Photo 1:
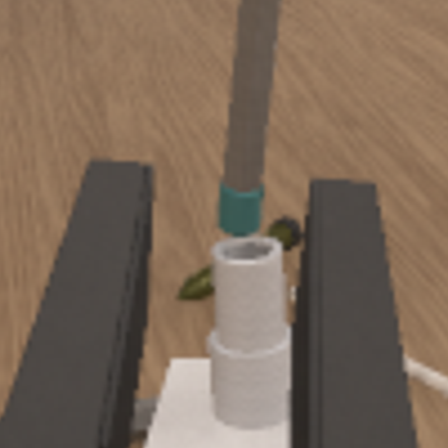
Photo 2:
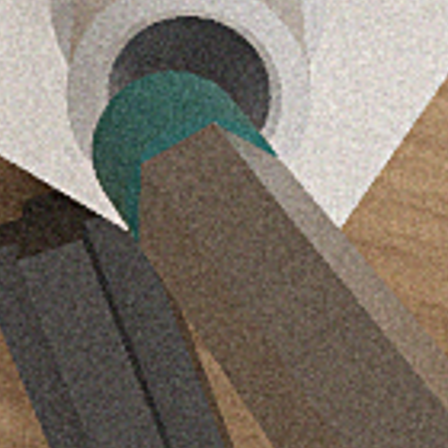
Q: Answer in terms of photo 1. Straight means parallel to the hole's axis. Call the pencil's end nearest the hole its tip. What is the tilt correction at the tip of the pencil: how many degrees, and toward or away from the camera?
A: 11° toward the camera
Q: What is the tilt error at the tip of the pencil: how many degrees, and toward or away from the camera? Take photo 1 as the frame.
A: 11° away from the camera
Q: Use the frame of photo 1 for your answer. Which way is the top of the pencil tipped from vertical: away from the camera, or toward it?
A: toward
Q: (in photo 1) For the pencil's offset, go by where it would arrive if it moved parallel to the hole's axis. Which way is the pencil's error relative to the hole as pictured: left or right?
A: Left
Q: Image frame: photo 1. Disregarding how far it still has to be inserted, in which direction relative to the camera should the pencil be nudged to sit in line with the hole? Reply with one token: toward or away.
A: toward
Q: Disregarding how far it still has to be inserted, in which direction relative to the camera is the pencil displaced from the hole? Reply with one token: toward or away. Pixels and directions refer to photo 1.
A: away
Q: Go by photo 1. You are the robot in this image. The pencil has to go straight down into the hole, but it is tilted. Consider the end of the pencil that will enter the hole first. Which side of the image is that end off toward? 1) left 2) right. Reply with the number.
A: 1
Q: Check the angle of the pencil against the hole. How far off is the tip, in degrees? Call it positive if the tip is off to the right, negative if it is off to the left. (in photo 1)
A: -7°
